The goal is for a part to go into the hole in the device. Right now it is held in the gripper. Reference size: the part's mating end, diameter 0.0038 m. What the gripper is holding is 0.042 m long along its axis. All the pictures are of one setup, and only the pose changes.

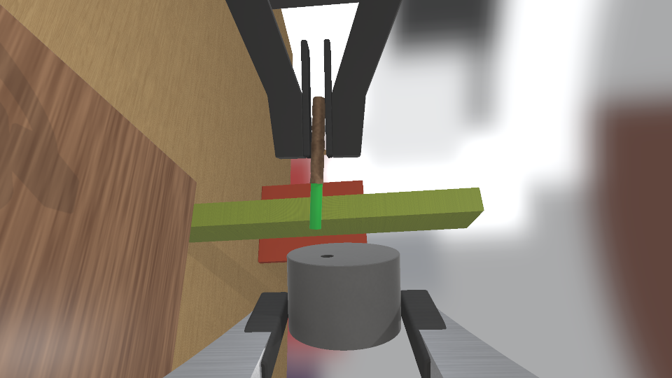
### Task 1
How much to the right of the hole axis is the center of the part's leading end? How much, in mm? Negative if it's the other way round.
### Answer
-3.6

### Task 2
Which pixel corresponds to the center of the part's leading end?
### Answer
(315, 228)

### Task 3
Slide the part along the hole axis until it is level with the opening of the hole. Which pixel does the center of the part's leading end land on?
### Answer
(315, 255)

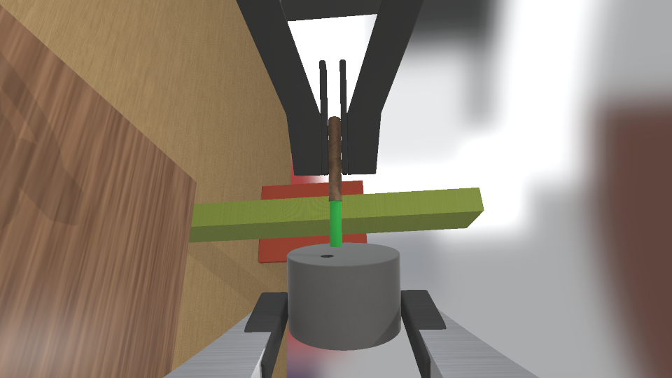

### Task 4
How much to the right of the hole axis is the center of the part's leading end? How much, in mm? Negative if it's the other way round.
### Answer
2.9

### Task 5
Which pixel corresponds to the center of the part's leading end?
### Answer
(336, 246)

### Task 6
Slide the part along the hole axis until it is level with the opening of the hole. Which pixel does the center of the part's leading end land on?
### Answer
(336, 256)
